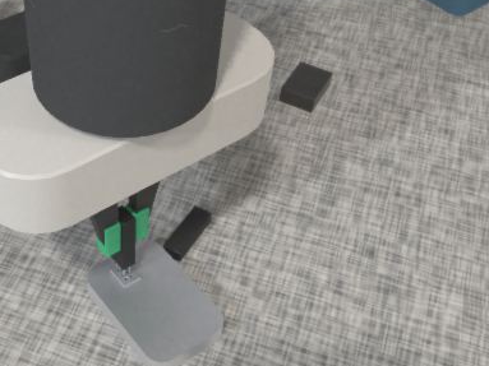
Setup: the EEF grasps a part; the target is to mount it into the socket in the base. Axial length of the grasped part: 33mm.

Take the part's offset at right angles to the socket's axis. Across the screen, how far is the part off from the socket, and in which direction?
0.8 mm to the left

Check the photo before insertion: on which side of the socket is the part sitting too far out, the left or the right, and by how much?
The left, 0.8 mm

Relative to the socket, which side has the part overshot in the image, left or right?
Left

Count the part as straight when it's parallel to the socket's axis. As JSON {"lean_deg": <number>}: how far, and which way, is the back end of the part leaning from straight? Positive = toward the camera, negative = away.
{"lean_deg": -2}

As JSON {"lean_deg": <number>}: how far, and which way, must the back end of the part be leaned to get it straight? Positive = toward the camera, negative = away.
{"lean_deg": 2}
